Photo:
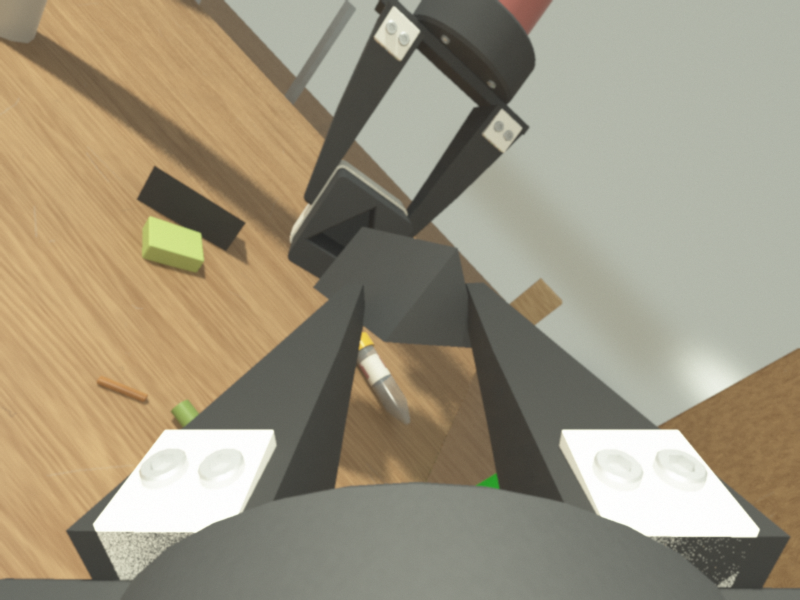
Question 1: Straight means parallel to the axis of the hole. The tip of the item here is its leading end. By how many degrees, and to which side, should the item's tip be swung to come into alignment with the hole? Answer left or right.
19 degrees, right
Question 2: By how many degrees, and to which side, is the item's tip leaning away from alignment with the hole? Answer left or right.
19 degrees, left
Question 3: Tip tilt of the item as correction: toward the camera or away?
As correction, the tip should be tilted 10° toward the camera.
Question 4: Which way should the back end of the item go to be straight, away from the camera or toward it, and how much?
Away from the camera, 10 degrees.
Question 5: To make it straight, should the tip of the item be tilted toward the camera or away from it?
The tip should be tilted 10° toward the camera.
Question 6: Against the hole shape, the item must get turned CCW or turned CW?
CW
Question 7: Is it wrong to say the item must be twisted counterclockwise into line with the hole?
Yes
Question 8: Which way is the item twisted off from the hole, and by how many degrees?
Counterclockwise, 20°
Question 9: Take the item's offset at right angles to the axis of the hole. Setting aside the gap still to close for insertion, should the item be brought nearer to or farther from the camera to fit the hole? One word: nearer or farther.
nearer
